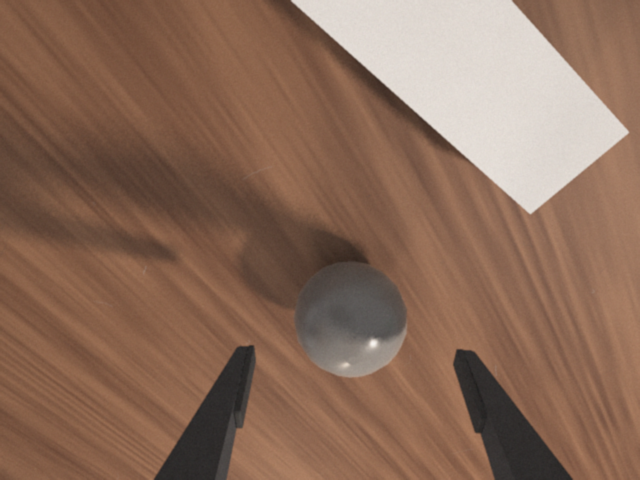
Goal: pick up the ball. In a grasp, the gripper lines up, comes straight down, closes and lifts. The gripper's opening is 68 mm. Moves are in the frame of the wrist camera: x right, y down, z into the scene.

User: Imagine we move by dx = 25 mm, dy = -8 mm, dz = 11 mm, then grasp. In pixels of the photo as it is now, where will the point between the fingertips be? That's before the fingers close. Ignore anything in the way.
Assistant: (419, 323)

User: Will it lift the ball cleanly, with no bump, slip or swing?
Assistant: No

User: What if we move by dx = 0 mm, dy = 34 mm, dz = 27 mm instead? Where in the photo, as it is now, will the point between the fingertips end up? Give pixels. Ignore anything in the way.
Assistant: (349, 420)

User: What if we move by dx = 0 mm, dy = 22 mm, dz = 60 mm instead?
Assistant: (344, 365)

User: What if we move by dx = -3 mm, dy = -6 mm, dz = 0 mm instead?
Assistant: (346, 336)

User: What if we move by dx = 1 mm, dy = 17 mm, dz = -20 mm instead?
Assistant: (362, 429)
